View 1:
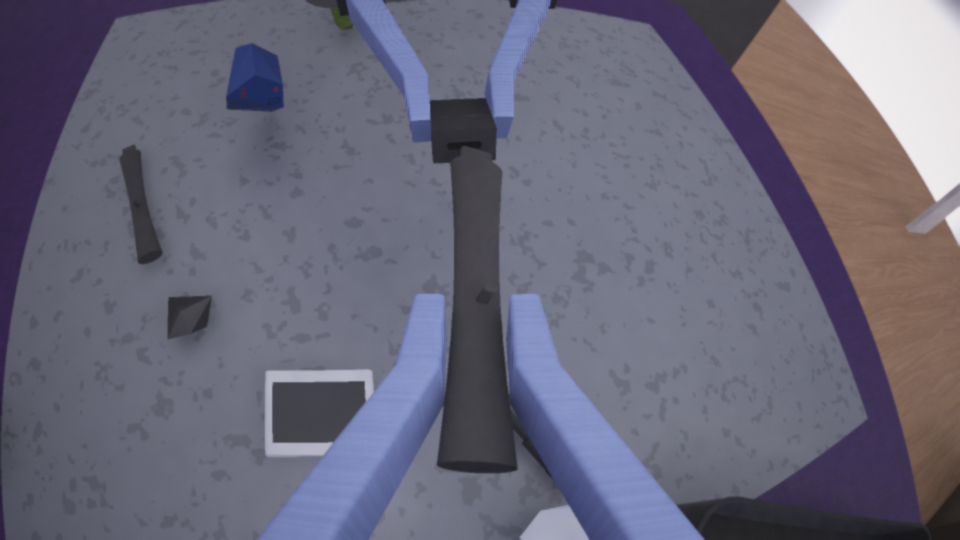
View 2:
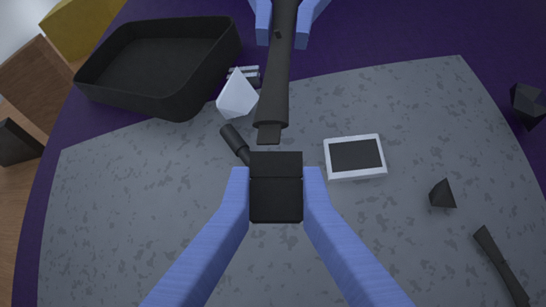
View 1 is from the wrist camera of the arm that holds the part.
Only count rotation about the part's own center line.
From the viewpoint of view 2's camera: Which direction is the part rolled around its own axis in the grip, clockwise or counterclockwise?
counterclockwise
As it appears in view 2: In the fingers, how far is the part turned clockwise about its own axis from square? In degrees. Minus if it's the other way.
-19
